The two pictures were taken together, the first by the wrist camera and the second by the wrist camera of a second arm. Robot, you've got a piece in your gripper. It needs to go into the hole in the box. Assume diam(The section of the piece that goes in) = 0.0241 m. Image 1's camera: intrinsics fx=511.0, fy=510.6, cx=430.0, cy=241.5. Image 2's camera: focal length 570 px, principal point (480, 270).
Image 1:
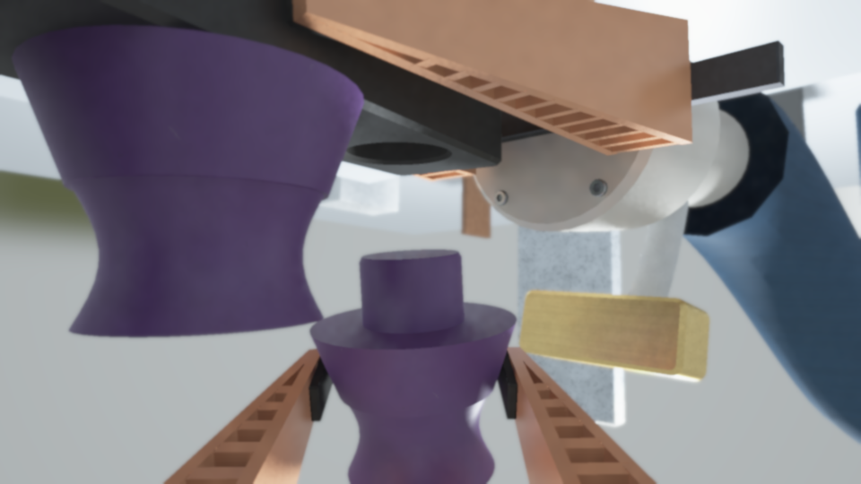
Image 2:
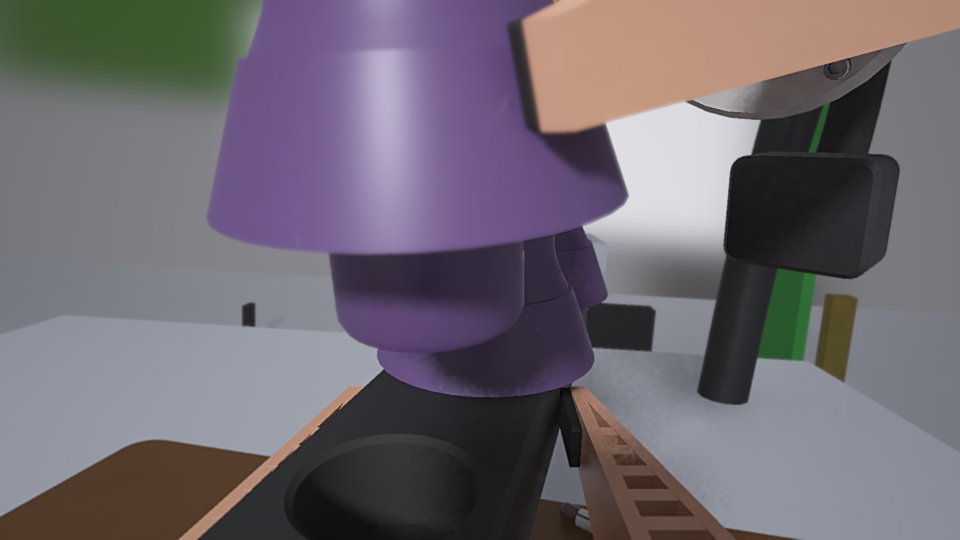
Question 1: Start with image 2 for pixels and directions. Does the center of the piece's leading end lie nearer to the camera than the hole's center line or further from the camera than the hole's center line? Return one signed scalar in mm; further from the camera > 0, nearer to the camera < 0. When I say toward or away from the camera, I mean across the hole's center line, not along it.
0.7

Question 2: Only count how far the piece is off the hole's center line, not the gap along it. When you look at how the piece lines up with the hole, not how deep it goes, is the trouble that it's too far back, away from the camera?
Yes

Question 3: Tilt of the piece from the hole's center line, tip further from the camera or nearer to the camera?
Further

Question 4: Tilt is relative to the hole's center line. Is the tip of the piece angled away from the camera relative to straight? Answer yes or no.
yes

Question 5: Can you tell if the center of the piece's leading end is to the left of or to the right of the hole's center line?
Right

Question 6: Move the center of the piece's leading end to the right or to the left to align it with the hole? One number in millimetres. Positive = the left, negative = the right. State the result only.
6.4
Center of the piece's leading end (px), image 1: (410, 253)
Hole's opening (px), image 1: (397, 154)
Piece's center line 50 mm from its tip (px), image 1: (421, 459)
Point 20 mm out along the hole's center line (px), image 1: (397, 235)
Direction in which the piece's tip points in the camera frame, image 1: [-0.05, -1.00, -0.07]
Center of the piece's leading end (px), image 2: (432, 311)
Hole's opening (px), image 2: (387, 484)
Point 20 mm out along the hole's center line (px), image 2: (383, 348)
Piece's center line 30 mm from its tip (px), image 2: (415, 68)
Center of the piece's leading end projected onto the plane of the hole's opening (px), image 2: (433, 478)
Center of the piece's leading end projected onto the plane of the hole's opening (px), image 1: (409, 149)

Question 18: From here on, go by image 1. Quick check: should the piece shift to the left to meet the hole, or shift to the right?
It should shift to the left.

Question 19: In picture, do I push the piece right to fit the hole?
No
